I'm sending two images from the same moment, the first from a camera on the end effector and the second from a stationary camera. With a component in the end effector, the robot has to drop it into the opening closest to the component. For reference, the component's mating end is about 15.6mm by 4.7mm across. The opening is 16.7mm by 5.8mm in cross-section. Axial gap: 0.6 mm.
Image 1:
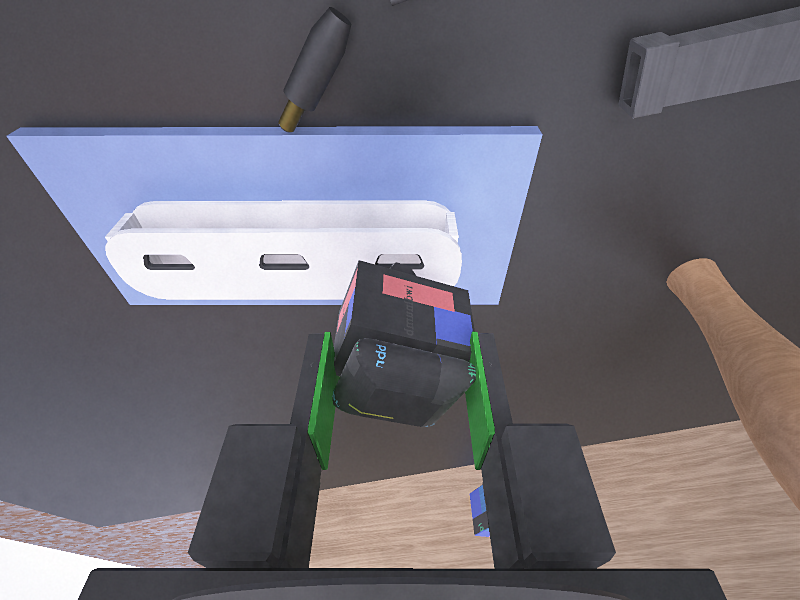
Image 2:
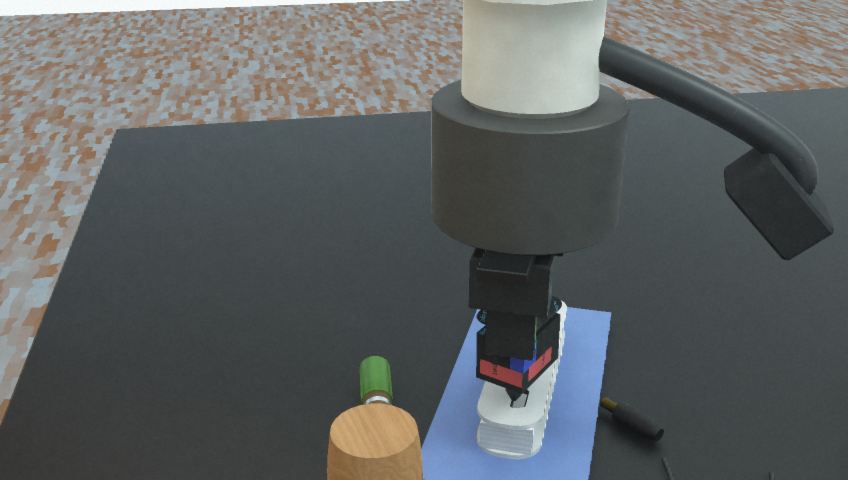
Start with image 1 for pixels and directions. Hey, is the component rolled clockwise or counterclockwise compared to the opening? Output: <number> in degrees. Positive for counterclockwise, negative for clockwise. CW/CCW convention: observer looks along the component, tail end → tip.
-20

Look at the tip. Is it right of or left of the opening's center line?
right
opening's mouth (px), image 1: (399, 261)
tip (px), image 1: (401, 266)
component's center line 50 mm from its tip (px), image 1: (400, 386)
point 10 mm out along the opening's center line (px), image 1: (399, 280)
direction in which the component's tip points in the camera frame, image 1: [0.01, -0.73, 0.69]
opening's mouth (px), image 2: (520, 397)
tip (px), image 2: (516, 397)
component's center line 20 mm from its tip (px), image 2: (517, 363)
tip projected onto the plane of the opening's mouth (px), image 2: (516, 398)
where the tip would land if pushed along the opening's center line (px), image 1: (401, 265)
